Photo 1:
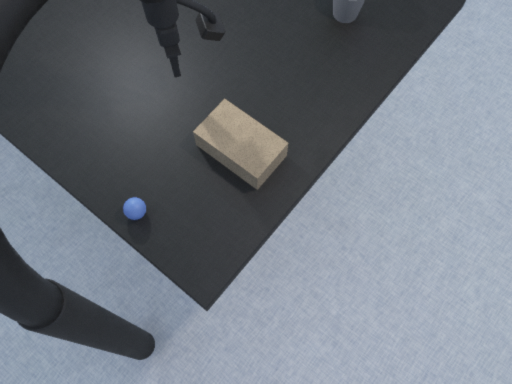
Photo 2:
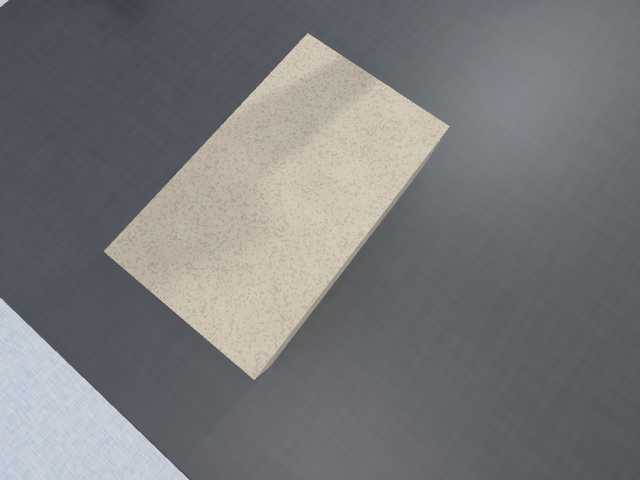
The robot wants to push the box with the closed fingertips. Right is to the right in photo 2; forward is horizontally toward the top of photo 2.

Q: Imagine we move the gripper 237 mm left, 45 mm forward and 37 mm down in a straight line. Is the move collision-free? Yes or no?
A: Yes
